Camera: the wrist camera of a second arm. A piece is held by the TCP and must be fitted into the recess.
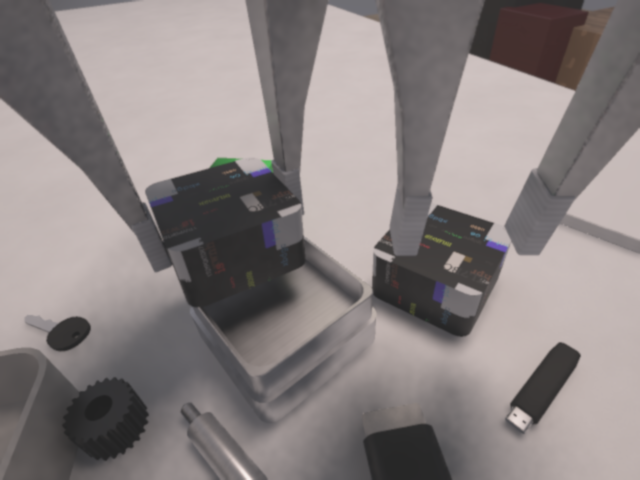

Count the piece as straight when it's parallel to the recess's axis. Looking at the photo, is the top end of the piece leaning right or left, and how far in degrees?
Right, 2°
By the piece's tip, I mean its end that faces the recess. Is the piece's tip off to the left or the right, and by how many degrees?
The left, 2°
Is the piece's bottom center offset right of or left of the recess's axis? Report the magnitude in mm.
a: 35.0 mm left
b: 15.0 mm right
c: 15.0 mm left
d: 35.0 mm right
c
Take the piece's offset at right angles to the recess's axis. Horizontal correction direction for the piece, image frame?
right
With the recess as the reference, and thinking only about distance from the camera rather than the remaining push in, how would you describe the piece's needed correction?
Closer to the camera
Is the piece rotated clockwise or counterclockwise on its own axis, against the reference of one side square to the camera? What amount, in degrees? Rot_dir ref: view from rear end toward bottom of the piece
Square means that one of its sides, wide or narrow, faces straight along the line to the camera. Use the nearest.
counterclockwise, 11°
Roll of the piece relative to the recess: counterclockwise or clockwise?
clockwise
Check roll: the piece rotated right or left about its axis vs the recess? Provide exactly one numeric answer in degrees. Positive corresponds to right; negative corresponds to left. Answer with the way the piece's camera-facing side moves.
-10
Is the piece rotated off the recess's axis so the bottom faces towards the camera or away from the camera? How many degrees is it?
towards, 1°
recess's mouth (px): [276, 288]
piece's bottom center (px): [233, 250]
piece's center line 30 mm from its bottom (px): [220, 197]
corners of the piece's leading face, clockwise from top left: [162, 238], [263, 205], [310, 263], [190, 312]
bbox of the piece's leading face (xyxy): [162, 205, 310, 312]
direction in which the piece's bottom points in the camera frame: [0.03, 0.77, 0.64]
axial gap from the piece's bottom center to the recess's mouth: 5.7 mm
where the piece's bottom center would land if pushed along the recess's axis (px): [235, 259]
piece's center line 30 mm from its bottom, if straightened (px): [218, 198]
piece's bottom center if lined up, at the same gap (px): [274, 279]
